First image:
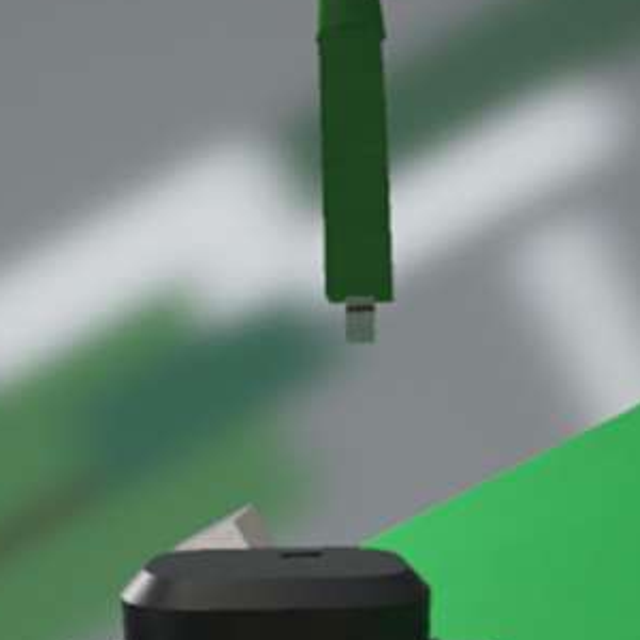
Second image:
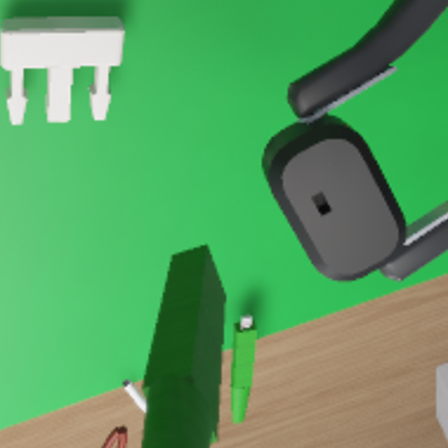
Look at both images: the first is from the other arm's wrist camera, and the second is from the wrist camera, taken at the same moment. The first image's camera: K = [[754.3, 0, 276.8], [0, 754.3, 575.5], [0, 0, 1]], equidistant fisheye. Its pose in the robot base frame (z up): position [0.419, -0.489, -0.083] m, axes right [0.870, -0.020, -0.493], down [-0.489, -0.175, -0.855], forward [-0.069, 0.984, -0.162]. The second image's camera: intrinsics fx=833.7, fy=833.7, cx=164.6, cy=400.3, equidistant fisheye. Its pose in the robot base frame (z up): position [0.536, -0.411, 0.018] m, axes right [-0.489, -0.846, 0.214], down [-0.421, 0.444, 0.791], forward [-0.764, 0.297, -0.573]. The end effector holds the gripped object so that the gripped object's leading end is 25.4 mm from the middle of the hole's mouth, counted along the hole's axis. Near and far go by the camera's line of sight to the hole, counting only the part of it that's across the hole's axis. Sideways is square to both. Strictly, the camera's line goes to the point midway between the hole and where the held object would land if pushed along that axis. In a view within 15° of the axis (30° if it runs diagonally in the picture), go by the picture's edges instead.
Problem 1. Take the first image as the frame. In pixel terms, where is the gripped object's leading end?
(360, 342)
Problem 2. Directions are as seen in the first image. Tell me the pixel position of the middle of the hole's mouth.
(300, 555)
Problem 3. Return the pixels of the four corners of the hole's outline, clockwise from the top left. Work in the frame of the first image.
(280, 553), (320, 552), (322, 556), (280, 557)
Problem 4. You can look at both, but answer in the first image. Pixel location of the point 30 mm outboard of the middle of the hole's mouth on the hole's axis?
(297, 281)
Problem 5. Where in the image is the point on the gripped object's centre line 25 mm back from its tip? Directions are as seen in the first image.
(356, 175)
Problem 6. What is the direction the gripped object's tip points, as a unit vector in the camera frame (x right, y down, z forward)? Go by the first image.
[0.01, 0.99, 0.13]
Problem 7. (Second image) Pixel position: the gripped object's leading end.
(201, 260)
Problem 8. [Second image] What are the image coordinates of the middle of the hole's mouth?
(321, 203)
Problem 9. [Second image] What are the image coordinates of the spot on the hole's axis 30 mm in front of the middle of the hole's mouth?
(350, 251)
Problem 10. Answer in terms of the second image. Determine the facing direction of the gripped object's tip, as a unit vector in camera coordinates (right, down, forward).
[0.09, -0.51, 0.86]
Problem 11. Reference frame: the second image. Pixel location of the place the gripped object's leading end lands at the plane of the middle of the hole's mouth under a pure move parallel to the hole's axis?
(198, 219)
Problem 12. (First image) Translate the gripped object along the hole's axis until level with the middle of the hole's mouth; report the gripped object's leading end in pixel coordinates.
(361, 524)
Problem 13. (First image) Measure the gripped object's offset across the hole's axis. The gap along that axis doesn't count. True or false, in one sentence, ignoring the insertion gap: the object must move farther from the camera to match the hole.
False, it must not move farther from the camera.
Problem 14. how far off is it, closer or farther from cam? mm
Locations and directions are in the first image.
farther, 23.1 mm
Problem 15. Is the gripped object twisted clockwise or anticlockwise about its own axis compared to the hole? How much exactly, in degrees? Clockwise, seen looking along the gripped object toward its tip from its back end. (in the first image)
Hard to tell from this view: somewhere between 32 degrees clockwise and 4 degrees clockwise. I'd look again from closer, or from another side.
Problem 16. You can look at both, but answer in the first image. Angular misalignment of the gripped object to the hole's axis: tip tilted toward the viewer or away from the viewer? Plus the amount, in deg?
5 degrees toward
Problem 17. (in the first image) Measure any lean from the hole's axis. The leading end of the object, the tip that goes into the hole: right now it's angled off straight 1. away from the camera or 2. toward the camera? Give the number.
2
